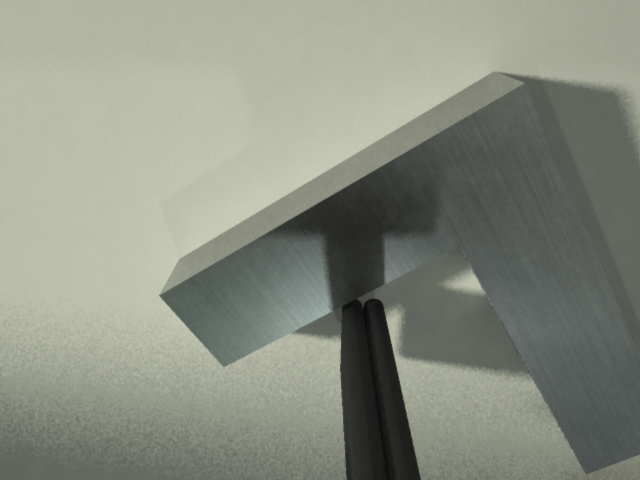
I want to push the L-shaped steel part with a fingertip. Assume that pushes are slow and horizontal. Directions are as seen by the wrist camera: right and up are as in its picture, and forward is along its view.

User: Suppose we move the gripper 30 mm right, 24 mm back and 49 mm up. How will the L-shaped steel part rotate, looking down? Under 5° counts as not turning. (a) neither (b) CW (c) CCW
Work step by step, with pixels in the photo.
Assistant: The push goes from (360, 335) to (536, 92).
In the photo, it goes mostly up.
The center of mass is at (460, 282).
The push's line passes left of the center of mass.
Pushing up, left of the center of mass, turns it clockwise.
Answer: b
